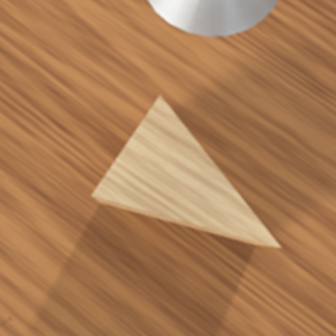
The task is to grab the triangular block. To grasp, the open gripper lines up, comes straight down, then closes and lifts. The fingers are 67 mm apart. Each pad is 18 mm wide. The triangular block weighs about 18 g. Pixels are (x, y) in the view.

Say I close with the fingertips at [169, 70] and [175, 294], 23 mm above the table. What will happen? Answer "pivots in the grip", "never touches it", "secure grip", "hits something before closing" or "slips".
secure grip
